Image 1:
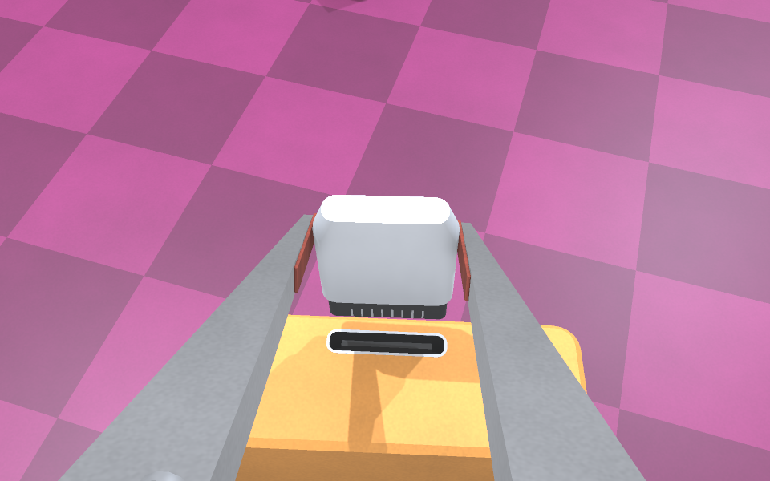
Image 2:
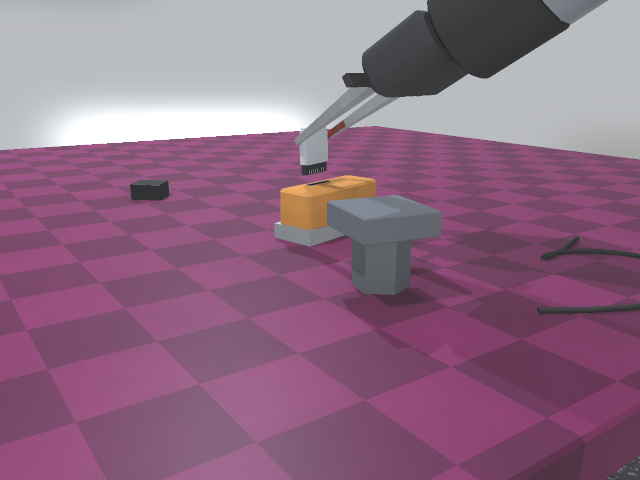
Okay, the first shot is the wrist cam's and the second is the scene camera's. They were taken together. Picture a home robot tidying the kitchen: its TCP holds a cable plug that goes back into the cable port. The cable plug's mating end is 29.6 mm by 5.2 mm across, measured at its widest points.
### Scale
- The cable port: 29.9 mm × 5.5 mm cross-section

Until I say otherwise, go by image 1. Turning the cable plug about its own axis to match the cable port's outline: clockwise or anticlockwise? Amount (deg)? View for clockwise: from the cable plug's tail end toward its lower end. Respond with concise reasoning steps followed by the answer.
Across its lower end, its midline runs from (330, 307) to (446, 311)
Matched to the cable port, that would run from (330, 307) to (446, 310)
So it's rolled about 1° clockwise
Answer: 1° anticlockwise
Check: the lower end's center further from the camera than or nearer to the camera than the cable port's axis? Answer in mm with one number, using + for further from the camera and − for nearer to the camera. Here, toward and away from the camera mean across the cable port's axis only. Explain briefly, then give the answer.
Image 1: lower end at (387, 309), cable port at (386, 343)
Image 2: lower end at (314, 172), cable port at (318, 183)
Let g be the gap along the axis, d the offset away from image 1's camera, and s the offset to the right in image 1
s ≈ -0.1 mm
In image 1 it looks 8.6 mm out along the axis: 0.48 g + 0.88 d = 8.6
In image 2 it looks 9.0 mm out along the axis: 0.98 g + 0.12 d + 0.14 s = 9.0
Solving: g = 8.6 mm, d = 5.1 mm
Answer: 5.1
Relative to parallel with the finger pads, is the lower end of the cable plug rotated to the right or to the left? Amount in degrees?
2° right
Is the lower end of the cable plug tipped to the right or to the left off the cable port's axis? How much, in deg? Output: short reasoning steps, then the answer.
Lower end at (387, 309)
30 mm back along its center line: (386, 238)
If it were straight, that would be at (390, 239)
The difference has a component of 4.8 px to the left
At about 4.5 px/mm, that's 4.8 / 4.5 = 1.1 mm
Its tail end leans asin(1.1 / 30) = 2° that way, so its lower end points to the right
Answer: 2° right
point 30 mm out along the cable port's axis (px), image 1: (389, 279)
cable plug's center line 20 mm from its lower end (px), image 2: (313, 150)
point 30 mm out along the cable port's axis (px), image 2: (319, 148)
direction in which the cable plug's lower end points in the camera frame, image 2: [0.02, 0.95, 0.31]
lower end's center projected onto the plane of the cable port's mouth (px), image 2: (314, 182)
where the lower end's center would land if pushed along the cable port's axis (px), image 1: (387, 325)
